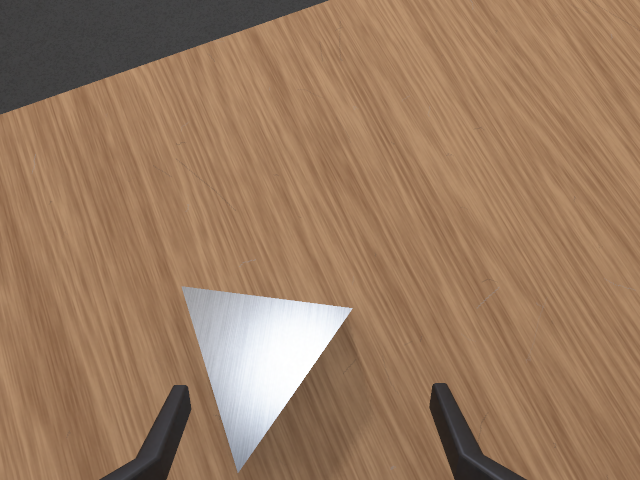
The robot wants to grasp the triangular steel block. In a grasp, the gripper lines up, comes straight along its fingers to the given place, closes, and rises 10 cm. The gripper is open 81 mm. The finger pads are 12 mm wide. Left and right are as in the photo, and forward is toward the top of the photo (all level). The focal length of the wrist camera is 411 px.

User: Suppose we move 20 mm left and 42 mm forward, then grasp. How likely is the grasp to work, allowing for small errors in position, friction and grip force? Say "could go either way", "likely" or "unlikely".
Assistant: unlikely
